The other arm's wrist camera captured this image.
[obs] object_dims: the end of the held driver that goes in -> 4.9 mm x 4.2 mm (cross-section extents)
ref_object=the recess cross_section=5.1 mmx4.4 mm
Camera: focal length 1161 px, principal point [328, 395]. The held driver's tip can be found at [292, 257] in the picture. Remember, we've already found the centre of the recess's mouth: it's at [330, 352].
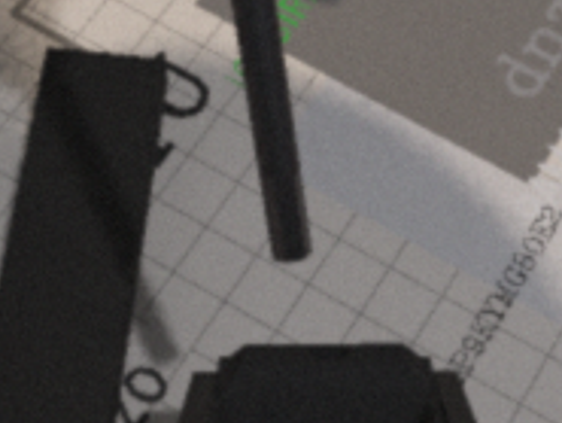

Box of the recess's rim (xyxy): [310, 347, 350, 358]
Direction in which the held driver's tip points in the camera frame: [0.13, 0.91, 0.40]
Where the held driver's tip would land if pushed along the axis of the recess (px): [293, 353]
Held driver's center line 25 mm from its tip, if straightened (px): [290, 33]
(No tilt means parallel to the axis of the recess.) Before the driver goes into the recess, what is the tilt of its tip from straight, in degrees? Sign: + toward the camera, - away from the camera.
-4°
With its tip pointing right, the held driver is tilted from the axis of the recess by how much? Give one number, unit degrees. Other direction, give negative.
8
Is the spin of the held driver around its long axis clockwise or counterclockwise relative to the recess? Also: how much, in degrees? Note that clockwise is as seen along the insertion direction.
Hard to tell from this view: somewhere between 5 degrees clockwise and 30 degrees counterclockwise. A closer look or another angle would help.
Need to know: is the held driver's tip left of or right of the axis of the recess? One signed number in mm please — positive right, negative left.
-4.5
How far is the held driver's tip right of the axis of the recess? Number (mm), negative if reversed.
-4.5
